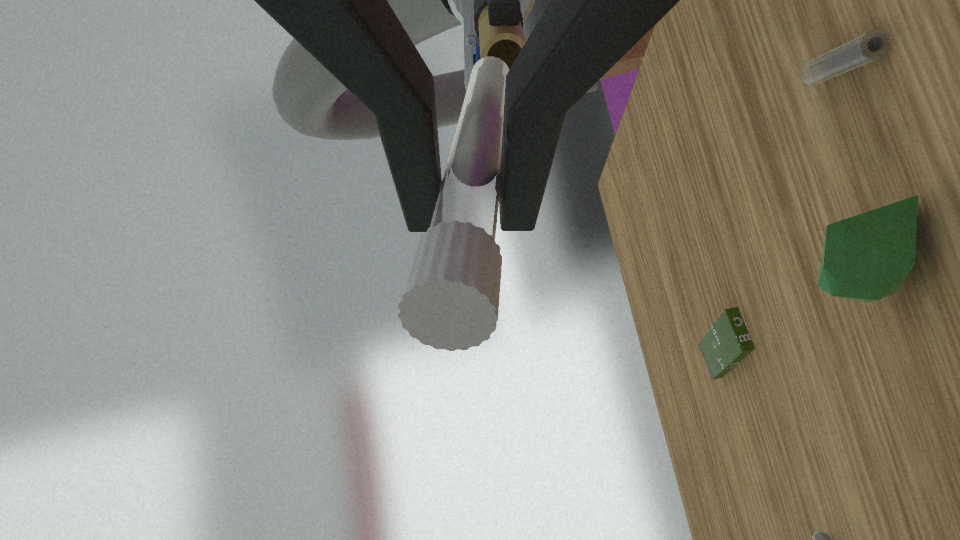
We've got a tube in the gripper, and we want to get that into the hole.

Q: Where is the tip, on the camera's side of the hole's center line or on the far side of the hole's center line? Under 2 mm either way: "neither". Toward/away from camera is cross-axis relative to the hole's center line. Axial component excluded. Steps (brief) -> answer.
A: Tip at [490, 75], hole at [505, 59]
Gap along the axis ≈ 23.9 mm
Pushed straight in, it lands at [488, 49]
Its miss has a component of 12.5 px towards the camera
Scale that way ≈ 3.28 px/mm
Offset = 12.5 / 3.28 = 3.8 mm
Answer: Camera's side
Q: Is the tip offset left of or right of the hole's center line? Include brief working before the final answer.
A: Tip at [490, 75], hole at [505, 59]
Gap along the axis ≈ 23.9 mm
Pushed straight in, it lands at [488, 49]
Its miss has a component of 15.6 px left
Scale that way ≈ 3.19 px/mm
Offset = 15.6 / 3.19 = 4.9 mm
Answer: Left
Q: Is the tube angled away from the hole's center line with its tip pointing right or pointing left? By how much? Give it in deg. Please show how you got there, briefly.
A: Tip at [490, 75]
50 mm back along its center line: [475, 160]
If it were straight, that would be at [499, 159]
The difference has a component of 24.2 px left
At about 4.95 px/mm, that's 24.2 / 4.95 = 4.9 mm
Its tail end leans asin(4.9 / 50) = 6° that way, so its tip points right
Answer: Right, 6°
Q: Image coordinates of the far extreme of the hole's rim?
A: [507, 77]
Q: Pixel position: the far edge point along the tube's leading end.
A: [493, 92]
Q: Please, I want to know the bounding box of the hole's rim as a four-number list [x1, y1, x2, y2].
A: [486, 39, 523, 78]
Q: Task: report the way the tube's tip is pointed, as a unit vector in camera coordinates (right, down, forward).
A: [0.08, -0.64, 0.77]
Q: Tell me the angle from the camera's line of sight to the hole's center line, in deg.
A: 17°
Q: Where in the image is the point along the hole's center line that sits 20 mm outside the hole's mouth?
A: [509, 81]
